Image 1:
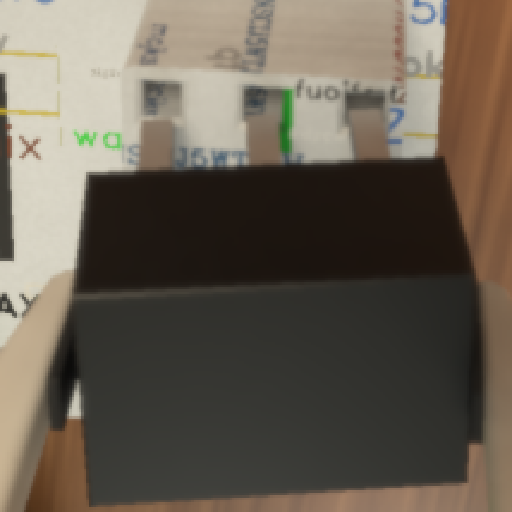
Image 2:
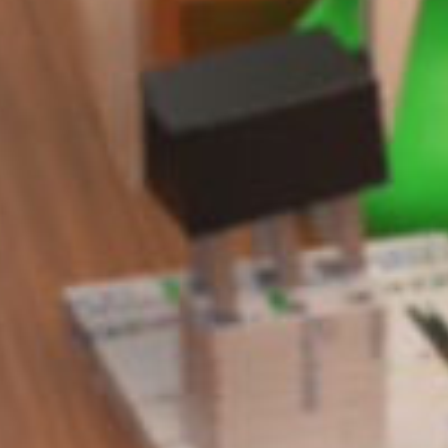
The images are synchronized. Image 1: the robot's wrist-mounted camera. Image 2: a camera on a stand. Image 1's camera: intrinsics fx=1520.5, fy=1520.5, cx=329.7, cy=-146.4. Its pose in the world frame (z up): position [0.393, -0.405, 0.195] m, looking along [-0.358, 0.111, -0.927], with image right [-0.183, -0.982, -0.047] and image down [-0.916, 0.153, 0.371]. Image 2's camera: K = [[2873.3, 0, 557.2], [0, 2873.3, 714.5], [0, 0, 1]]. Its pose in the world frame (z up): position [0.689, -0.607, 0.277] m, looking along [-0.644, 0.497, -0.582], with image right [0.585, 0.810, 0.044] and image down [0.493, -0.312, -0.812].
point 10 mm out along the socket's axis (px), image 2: x=280, y=239
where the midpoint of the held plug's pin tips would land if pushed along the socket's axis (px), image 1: x=265, y=153
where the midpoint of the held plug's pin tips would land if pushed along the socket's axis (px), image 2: x=278, y=291
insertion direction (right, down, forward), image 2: [-0.04, 0.81, 0.58]
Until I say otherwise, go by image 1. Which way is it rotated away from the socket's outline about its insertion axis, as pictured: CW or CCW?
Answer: CCW
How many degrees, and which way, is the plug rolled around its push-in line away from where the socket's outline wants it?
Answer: 2° counterclockwise.
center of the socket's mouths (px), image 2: x=281, y=290
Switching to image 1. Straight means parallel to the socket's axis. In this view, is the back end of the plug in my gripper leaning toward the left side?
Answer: No
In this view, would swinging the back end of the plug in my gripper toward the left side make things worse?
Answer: No
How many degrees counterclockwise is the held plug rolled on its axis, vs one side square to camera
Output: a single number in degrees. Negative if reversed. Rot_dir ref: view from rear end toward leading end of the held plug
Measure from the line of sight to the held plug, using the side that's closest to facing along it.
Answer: -2
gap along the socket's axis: 4.0 mm
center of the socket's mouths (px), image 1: x=261, y=151
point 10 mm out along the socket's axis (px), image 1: x=253, y=200
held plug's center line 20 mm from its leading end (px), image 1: x=270, y=279
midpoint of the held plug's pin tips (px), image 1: x=262, y=171
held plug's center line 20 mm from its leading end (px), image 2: x=263, y=168
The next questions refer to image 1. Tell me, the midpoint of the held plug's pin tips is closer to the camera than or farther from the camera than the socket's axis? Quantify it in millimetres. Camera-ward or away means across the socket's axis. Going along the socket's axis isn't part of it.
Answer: 0.1 mm farther
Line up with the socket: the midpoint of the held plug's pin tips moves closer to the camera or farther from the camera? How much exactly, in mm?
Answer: 0.1 mm closer
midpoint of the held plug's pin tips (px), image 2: x=278, y=270
